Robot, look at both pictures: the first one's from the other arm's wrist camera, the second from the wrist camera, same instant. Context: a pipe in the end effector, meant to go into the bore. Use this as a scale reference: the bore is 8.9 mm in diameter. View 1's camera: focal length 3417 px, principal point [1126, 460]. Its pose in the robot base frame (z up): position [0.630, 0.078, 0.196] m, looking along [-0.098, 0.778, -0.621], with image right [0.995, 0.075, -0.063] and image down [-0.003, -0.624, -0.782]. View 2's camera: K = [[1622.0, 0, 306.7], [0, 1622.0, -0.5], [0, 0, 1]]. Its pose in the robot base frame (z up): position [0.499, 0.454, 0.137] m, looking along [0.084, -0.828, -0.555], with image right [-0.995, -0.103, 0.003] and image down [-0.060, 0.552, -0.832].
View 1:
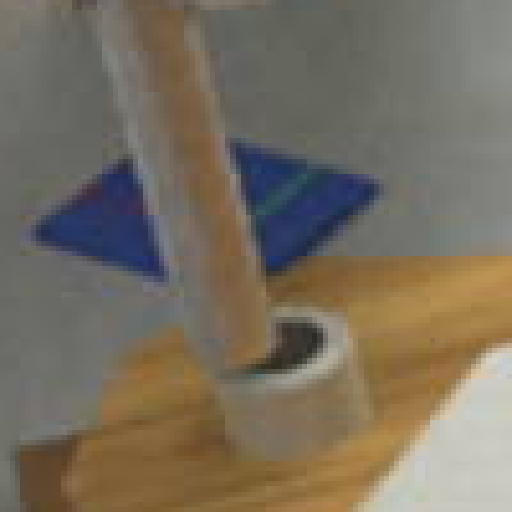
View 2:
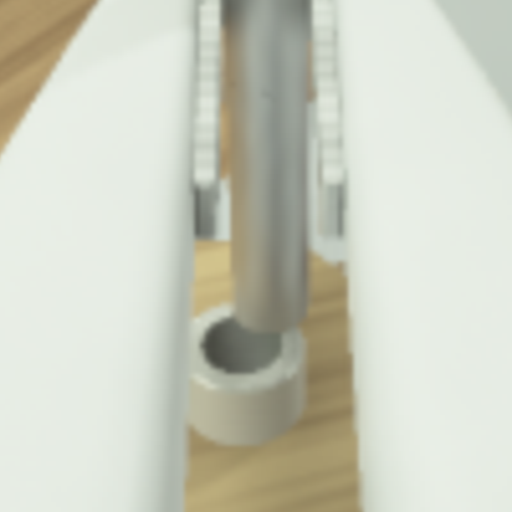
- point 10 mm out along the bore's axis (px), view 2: [240, 275]
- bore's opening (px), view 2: [241, 344]
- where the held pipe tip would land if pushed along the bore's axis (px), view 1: [241, 367]
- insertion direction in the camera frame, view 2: [0.00, 0.83, 0.56]
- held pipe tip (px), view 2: [270, 306]
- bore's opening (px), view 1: [278, 346]
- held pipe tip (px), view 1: [234, 344]
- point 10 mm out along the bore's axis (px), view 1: [255, 260]
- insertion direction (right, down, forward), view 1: [0.06, 0.78, 0.62]
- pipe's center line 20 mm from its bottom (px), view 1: [184, 165]
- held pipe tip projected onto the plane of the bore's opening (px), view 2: [270, 324]
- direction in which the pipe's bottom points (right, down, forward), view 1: [0.06, 0.78, 0.62]
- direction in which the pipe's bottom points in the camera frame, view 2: [0.00, 0.83, 0.56]
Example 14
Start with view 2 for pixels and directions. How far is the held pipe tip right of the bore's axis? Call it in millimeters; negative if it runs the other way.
3.2
